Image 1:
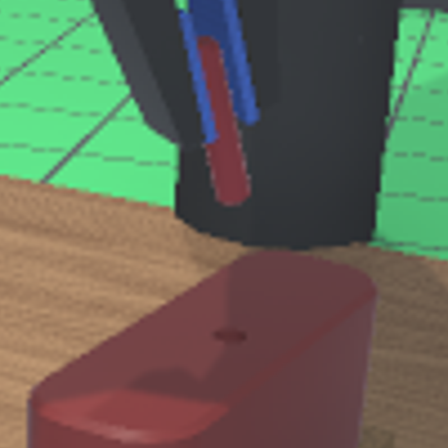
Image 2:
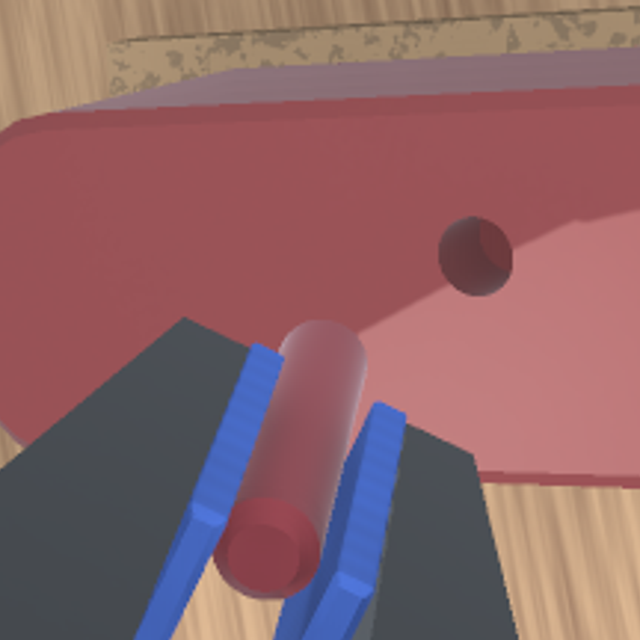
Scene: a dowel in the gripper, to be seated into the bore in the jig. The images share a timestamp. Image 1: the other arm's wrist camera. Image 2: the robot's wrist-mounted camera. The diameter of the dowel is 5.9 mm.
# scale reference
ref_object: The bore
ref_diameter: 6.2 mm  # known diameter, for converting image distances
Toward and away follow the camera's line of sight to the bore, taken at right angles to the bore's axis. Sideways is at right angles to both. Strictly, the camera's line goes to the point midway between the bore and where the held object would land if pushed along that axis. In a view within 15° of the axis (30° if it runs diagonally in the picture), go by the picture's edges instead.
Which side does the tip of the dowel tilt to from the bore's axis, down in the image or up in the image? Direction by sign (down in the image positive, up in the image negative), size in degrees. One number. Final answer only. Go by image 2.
-15

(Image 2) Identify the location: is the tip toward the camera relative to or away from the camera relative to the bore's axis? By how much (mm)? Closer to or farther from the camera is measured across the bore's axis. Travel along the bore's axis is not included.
away, 3 mm

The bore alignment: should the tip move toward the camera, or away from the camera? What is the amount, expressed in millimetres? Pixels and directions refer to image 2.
toward, 3 mm

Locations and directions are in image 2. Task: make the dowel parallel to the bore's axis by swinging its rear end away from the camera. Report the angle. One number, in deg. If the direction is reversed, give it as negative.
12

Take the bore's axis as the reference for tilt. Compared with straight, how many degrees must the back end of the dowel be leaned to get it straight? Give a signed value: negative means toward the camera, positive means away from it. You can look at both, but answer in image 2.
+12°
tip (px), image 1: [234, 199]
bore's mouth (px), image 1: [229, 335]
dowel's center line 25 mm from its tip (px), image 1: [204, 63]
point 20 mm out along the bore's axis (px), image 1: [238, 226]
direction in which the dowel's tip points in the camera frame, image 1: [0.20, 0.74, 0.64]
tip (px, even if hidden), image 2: [324, 356]
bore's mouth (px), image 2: [475, 256]
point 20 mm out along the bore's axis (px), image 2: [371, 313]
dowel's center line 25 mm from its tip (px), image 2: [272, 526]
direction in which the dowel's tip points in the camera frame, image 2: [0.10, -0.16, 0.98]
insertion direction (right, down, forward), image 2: [0.40, -0.04, 0.91]
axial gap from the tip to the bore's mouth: 24 mm
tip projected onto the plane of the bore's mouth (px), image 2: [454, 283]
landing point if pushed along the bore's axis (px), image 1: [224, 329]

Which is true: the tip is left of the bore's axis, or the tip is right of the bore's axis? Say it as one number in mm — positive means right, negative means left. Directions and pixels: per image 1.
-1

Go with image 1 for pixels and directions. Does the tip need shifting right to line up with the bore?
yes

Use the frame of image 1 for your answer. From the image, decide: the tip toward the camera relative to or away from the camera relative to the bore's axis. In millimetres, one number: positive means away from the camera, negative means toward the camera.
3

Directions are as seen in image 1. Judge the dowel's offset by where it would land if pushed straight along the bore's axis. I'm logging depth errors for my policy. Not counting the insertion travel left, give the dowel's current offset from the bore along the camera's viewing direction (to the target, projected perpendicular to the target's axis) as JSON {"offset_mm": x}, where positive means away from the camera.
{"offset_mm": 3}
